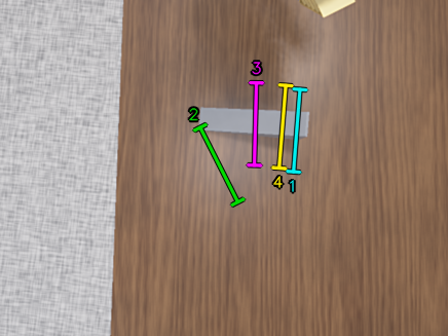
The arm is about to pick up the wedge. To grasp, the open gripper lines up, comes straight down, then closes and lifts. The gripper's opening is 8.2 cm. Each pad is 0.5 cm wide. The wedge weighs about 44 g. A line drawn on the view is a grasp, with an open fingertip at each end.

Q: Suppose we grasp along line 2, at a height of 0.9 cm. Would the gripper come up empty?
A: Yes
